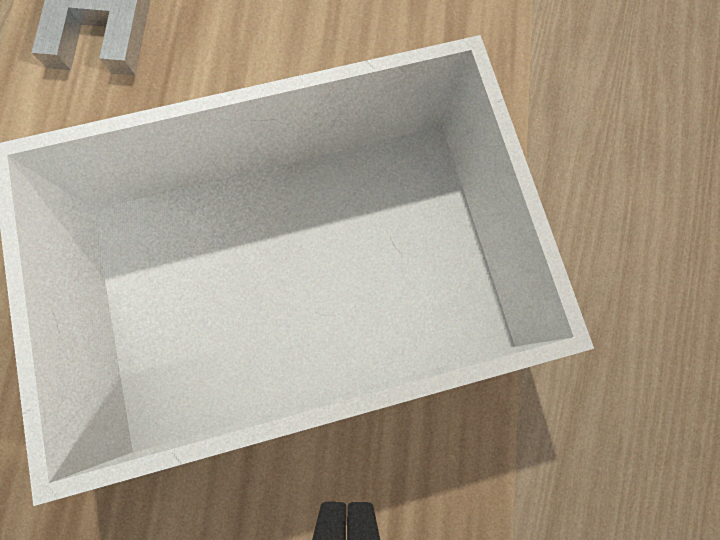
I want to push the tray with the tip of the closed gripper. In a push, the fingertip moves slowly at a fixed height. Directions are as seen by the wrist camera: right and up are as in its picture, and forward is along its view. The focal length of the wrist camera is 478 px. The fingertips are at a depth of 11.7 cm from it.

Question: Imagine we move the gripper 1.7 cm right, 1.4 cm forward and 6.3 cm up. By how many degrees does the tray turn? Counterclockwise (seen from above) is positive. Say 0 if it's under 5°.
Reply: 28

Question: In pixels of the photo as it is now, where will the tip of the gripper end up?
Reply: [411, 263]

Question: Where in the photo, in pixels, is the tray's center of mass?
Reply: [295, 267]

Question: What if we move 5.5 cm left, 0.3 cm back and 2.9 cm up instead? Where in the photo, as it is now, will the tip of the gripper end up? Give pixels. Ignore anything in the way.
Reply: [114, 405]

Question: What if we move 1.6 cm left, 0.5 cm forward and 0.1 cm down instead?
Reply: [286, 516]
